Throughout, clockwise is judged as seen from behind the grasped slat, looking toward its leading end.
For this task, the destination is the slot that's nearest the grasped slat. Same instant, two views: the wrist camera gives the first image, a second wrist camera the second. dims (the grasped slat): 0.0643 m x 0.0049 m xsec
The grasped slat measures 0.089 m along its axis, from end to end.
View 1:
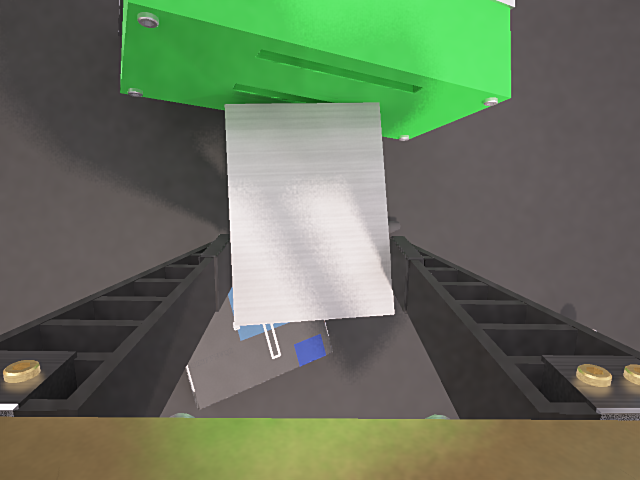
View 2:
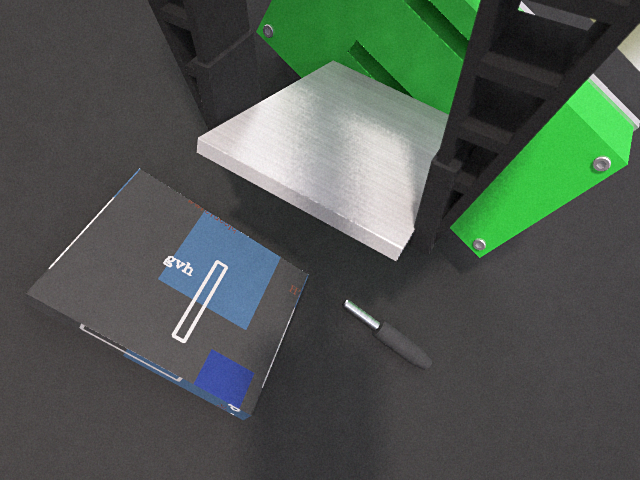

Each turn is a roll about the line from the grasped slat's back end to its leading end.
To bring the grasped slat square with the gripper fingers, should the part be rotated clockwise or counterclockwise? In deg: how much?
6° counterclockwise
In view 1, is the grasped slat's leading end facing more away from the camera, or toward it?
Away
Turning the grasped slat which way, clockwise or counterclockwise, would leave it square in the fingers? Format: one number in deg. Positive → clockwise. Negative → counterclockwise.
-6
